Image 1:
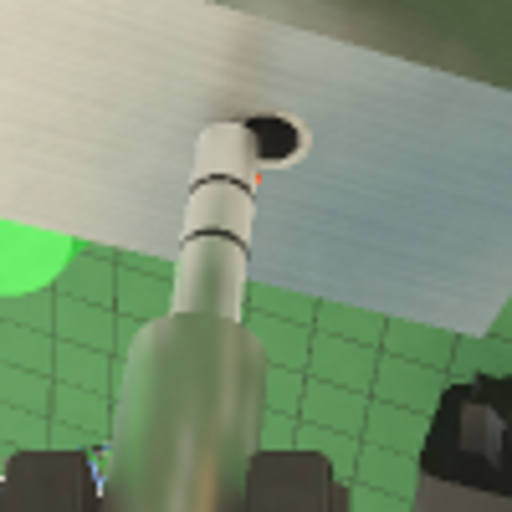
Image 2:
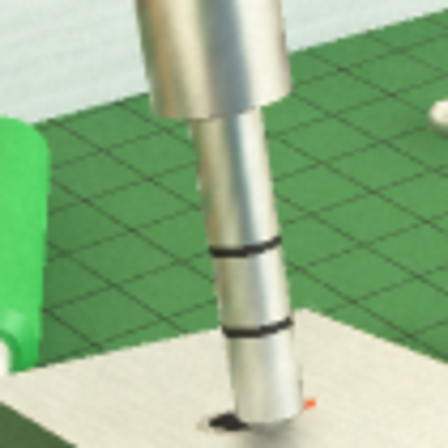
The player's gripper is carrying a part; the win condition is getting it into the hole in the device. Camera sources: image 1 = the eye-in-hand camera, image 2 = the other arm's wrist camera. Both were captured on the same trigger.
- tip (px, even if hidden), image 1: [230, 139]
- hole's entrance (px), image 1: [268, 138]
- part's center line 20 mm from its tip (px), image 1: [210, 278]
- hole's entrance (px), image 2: [244, 420]
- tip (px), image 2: [272, 420]
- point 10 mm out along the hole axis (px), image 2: [233, 315]
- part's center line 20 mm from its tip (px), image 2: [239, 209]
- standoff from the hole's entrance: 0.6 mm
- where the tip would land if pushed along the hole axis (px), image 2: [272, 426]
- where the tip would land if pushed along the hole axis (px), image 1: [230, 135]
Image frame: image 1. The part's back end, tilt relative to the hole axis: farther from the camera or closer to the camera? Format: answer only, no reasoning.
closer
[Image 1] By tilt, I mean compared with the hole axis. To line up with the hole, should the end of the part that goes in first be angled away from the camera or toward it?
toward
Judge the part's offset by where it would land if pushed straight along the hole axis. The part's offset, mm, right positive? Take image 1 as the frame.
-3.9 mm
